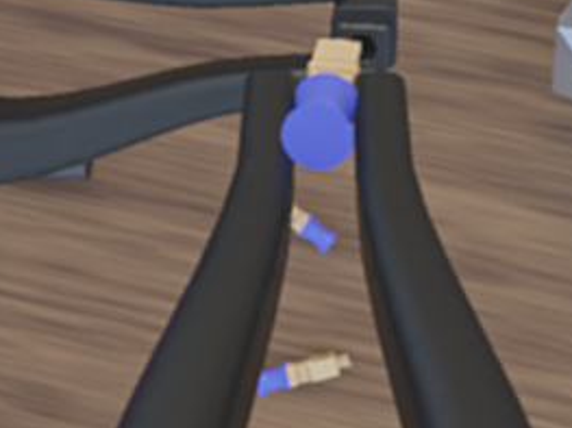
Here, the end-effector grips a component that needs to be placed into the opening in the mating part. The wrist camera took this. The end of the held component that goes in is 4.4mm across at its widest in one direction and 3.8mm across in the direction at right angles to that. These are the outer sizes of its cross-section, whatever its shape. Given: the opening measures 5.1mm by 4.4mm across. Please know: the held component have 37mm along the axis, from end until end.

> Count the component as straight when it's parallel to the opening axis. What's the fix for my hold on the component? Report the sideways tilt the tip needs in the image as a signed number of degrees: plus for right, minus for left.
-2°

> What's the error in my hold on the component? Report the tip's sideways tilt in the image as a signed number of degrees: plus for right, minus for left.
2°

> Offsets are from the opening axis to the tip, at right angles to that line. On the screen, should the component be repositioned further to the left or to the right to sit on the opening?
It should be repositioned further to the right.

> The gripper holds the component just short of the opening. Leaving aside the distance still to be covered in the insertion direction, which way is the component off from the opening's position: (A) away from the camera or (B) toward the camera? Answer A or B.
A

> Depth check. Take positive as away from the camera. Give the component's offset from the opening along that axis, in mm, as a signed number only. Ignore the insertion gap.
+0.8
